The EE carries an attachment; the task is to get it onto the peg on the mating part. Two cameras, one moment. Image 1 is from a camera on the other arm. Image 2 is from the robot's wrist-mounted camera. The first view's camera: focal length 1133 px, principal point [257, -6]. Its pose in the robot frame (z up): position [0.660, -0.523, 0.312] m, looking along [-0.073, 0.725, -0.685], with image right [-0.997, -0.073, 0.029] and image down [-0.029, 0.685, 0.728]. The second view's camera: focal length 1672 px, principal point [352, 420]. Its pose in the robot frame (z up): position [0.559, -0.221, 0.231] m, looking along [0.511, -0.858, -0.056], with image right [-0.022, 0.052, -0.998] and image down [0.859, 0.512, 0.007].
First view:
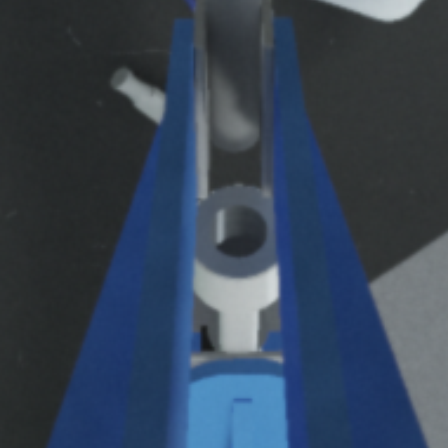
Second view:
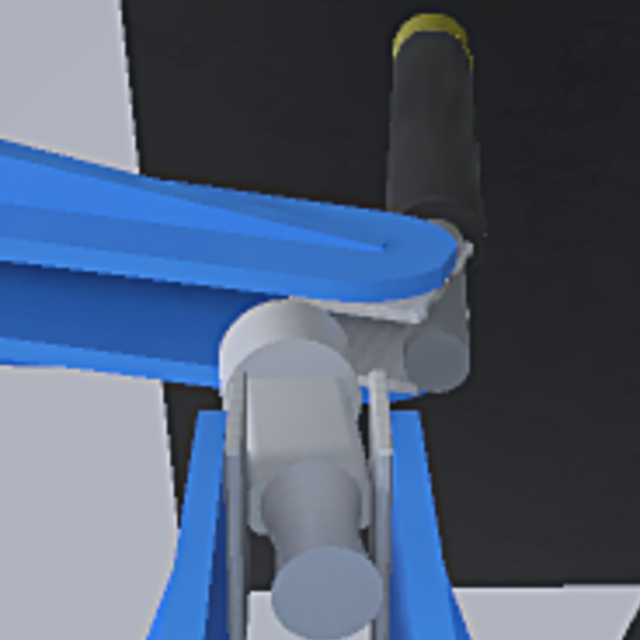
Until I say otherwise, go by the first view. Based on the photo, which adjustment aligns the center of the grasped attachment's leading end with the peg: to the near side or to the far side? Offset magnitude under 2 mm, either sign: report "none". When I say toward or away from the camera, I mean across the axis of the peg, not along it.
Far side
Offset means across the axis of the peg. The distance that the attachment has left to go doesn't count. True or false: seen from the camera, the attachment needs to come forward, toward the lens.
False
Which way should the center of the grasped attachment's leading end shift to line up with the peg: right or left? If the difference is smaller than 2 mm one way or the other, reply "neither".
neither
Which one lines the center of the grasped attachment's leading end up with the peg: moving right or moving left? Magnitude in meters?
0.000 m
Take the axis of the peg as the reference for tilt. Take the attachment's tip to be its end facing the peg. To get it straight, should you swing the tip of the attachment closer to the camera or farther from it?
farther
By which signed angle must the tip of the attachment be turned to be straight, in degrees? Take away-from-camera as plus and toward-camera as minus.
+8.7°
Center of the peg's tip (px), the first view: [234, 132]
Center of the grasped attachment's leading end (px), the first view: [238, 230]
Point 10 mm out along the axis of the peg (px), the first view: [234, 175]
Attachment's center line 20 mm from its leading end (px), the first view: [238, 293]
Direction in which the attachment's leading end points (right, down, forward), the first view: [0.02, -0.64, -0.77]
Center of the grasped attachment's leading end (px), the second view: [284, 359]
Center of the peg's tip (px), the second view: [437, 362]
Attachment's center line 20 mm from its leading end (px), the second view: [299, 443]
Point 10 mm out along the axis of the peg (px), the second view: [437, 401]
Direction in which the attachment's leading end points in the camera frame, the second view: [-0.11, -0.46, 0.88]
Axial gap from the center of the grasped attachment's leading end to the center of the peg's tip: 0.001 m
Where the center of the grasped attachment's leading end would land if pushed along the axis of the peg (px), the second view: [285, 354]
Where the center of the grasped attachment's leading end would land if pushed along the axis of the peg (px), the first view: [238, 225]
